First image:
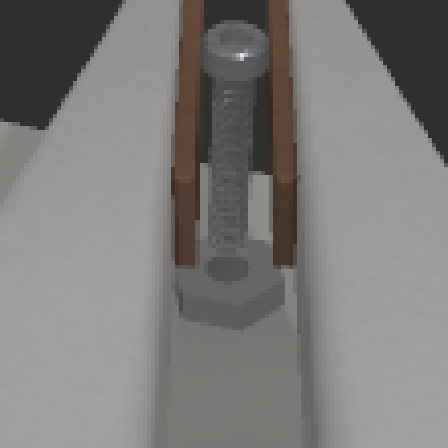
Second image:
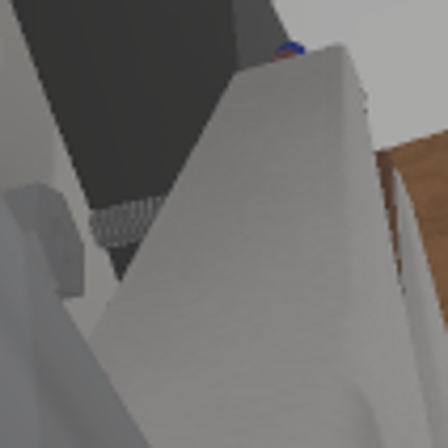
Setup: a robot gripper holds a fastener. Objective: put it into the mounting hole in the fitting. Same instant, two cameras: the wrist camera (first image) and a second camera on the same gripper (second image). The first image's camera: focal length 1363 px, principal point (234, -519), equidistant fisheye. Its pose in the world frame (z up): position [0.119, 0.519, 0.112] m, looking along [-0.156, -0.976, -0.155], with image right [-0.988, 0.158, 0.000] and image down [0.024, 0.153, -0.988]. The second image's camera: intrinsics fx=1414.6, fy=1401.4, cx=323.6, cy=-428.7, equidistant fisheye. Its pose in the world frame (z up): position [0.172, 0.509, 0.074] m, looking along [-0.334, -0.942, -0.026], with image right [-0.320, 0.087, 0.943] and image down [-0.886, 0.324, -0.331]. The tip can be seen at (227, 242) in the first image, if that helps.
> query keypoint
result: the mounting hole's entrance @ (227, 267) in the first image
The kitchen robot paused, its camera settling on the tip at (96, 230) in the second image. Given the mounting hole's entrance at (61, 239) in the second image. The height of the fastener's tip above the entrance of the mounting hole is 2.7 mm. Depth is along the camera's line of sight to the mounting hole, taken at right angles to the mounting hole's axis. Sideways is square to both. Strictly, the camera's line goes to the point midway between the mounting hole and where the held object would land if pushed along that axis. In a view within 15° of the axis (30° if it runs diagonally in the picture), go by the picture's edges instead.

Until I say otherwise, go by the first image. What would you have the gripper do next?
It's lined up and straight, so slide it straight in.
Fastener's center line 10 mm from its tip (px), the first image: (231, 140)
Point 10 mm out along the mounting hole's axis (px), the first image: (227, 169)
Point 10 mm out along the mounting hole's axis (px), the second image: (195, 205)
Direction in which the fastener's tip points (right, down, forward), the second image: [-0.95, 0.30, 0.02]
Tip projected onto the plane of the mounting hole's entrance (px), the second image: (61, 239)
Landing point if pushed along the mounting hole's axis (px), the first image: (227, 267)
